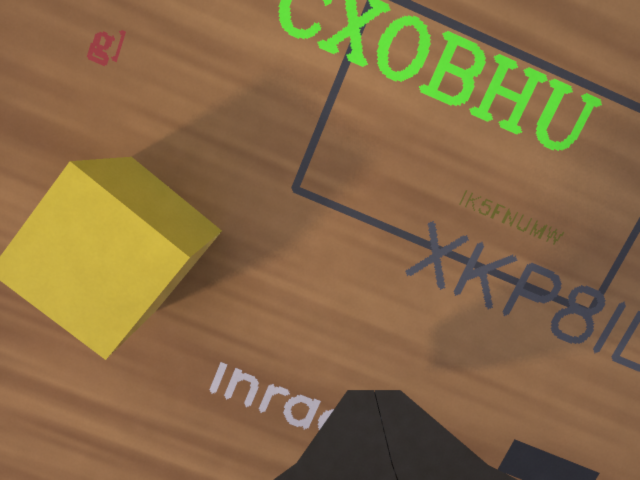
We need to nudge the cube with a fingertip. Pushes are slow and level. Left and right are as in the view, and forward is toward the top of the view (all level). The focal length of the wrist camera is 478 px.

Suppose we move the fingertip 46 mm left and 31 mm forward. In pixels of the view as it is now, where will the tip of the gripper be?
[160, 277]

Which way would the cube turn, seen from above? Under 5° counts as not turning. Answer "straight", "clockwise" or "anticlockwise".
straight
